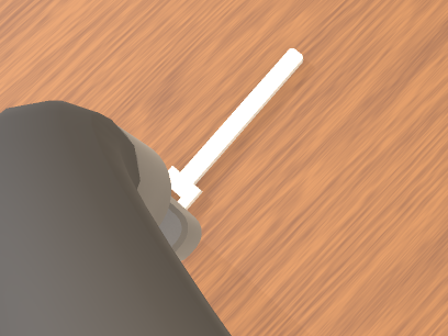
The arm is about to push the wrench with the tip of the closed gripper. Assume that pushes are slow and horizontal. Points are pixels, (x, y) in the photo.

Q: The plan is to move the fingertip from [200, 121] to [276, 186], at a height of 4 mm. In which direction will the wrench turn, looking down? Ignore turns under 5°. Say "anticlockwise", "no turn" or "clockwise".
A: anticlockwise
